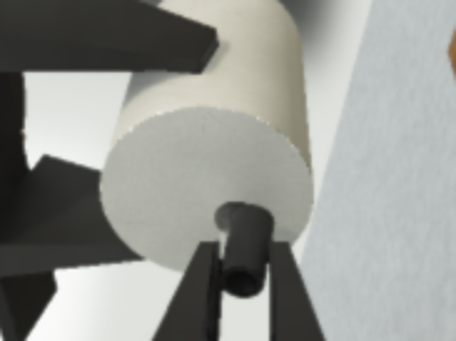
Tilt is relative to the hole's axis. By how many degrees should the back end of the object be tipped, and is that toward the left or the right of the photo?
6°, toward the right.
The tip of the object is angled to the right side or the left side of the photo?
It is angled to the right side.
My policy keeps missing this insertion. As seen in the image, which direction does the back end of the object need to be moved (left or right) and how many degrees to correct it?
Right, 6 degrees
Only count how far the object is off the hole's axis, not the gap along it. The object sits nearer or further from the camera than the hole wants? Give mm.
Nearer, 1.1 mm.
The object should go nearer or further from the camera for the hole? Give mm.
Further, 1.1 mm.
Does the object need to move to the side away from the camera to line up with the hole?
Yes
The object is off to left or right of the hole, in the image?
Right
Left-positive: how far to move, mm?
3.5 mm
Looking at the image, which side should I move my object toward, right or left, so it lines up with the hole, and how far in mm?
Left, 3.5 mm
